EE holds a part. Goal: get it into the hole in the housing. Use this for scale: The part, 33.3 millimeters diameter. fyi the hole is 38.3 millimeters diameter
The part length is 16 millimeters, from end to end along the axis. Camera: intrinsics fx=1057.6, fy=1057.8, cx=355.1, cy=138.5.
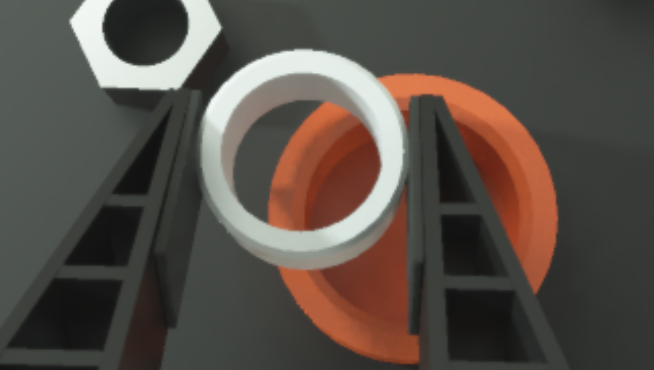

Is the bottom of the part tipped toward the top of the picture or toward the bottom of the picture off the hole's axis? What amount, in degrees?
0°
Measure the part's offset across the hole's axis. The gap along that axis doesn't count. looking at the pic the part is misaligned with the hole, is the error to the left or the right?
to the left
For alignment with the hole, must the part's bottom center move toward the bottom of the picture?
Yes
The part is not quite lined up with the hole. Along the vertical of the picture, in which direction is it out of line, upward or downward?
Upward
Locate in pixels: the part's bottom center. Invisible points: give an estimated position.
(307, 171)
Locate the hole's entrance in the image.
(412, 212)
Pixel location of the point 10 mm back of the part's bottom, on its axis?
(304, 158)
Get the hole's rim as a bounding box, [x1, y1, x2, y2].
[303, 107, 521, 322]
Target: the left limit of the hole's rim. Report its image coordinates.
(303, 212)
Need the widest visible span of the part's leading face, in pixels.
196
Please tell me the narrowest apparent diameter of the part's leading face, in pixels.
191
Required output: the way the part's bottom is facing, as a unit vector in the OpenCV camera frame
[0.01, 0.23, 0.97]
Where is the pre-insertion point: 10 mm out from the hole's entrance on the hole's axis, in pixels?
(415, 202)
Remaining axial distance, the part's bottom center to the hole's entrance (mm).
Unclear from nearly end-on: roughly 0 to 12 mm. A side view would help.
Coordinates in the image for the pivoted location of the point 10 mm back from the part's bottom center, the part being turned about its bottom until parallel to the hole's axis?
(304, 158)
